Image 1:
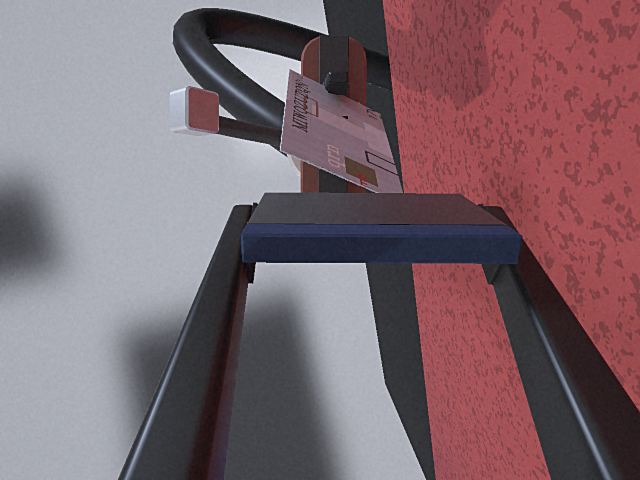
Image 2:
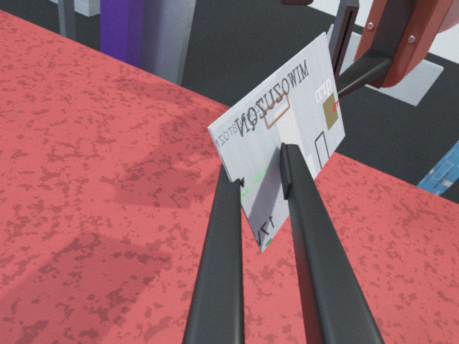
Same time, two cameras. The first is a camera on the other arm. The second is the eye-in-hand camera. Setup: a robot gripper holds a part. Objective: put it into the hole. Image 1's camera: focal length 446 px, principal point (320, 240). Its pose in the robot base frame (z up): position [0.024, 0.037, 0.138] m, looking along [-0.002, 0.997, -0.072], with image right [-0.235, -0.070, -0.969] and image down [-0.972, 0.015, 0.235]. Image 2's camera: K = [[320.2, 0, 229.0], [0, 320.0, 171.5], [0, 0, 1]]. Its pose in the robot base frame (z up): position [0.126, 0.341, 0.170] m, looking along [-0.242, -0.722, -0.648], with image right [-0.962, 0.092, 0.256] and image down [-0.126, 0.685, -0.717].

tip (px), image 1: (345, 178)
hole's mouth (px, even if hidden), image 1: (362, 203)
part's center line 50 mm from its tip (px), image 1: (339, 122)
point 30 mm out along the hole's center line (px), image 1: (354, 185)
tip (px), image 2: (335, 88)
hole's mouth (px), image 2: (337, 61)
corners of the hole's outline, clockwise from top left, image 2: (349, 12), (352, 13), (327, 100), (325, 99)
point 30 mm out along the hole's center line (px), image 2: (337, 89)
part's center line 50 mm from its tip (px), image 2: (287, 141)
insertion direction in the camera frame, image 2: [0.23, -0.71, 0.67]
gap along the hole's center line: 3.41 cm
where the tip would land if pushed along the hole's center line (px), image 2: (335, 55)
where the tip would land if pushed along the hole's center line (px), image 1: (352, 198)

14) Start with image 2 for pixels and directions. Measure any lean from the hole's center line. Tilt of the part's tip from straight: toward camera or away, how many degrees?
Away, 6.2°

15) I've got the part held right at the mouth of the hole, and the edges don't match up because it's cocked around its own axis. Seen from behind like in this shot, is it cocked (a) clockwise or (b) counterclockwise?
b

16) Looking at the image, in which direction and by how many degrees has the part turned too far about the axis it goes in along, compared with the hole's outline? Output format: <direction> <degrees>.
counterclockwise 26.3

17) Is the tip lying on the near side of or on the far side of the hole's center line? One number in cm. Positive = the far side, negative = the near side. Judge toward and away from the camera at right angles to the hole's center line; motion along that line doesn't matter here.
-0.33

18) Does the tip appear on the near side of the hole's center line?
yes

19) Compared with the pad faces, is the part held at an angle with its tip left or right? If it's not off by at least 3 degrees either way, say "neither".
right

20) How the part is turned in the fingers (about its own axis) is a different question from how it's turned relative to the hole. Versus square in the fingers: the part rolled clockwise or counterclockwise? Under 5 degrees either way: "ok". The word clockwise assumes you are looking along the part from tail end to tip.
counterclockwise

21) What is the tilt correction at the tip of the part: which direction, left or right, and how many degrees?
Left, 20.7°

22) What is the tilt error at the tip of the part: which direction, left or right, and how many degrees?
Right, 20.7°

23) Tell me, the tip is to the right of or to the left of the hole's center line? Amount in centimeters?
left, 0.08 cm

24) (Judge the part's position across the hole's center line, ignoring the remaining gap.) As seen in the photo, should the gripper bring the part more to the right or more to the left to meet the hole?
It should bring it more to the right.

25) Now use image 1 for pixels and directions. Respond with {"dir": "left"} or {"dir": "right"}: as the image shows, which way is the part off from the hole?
{"dir": "left"}

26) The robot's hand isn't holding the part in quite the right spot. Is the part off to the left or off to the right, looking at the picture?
It's off to the left.
